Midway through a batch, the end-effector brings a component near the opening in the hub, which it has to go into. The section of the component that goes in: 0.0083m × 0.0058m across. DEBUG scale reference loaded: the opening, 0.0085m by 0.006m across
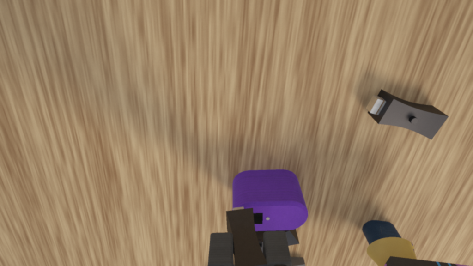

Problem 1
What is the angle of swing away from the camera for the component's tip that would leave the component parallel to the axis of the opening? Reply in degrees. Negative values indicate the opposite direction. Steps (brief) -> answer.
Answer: If it were straight, the component would be seen about 44° from end-on
It's seen about 47° from end-on
Its back end leans 47 - 44 = 3° farther from the camera, so its tip points closer to the camera
Answer: 3
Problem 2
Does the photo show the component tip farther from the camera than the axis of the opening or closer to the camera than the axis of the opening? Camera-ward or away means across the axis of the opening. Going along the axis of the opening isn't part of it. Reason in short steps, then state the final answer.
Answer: Tip at (238, 212), opening at (257, 218)
Gap along the axis ≈ 0.7 mm
Pushed straight in, it lands at (238, 211)
Its miss has a component of 8.1 px closer to the camera
Scale that way ≈ 1.32 px/mm
Offset = 8.1 / 1.32 = 6.1 mm
Answer: closer
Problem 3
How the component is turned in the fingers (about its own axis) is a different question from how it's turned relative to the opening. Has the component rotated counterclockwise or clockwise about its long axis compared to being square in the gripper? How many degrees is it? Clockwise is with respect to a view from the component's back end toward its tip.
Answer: 0°
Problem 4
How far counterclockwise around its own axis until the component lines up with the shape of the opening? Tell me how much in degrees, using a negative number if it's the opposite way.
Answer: 0
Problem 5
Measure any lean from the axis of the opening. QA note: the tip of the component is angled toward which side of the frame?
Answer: Left
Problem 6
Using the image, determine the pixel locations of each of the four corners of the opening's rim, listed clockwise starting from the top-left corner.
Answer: (252, 213), (262, 212), (262, 223), (252, 224)
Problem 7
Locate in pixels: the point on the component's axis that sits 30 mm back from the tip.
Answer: (248, 260)
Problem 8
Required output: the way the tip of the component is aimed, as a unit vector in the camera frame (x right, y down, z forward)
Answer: [-0.15, -0.51, 0.85]
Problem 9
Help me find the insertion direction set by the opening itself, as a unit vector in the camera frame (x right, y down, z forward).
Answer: [-0.01, -0.48, 0.88]
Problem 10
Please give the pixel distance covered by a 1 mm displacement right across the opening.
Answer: 1.8
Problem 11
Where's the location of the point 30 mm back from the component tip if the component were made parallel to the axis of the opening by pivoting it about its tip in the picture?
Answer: (239, 259)
